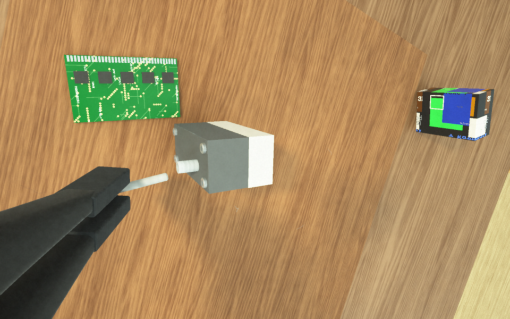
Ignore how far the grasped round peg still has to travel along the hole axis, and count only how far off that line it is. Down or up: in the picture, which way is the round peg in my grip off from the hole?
down

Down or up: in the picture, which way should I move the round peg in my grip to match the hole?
up

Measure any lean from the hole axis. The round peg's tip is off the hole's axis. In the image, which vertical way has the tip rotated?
Up

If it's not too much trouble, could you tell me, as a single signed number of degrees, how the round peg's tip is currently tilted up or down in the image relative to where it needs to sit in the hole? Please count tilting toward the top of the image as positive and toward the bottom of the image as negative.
+8°

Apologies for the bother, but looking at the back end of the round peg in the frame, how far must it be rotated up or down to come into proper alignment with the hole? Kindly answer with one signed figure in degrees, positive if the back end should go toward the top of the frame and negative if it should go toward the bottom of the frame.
+8°
